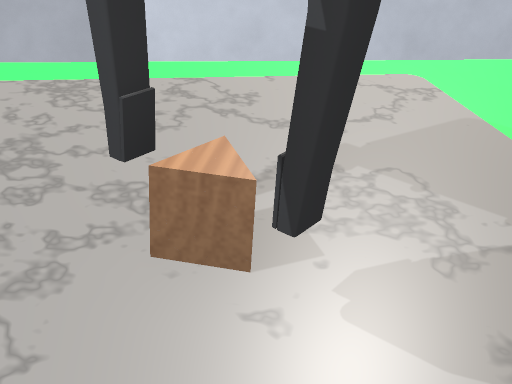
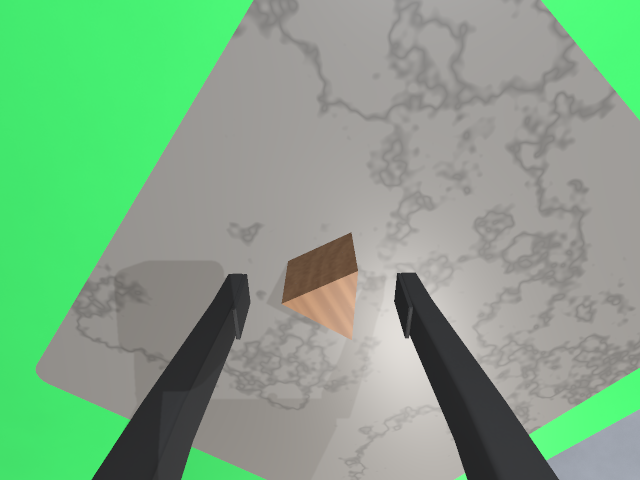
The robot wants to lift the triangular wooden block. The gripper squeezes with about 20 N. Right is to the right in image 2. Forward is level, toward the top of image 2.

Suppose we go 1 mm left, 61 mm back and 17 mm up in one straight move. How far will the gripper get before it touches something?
All the way
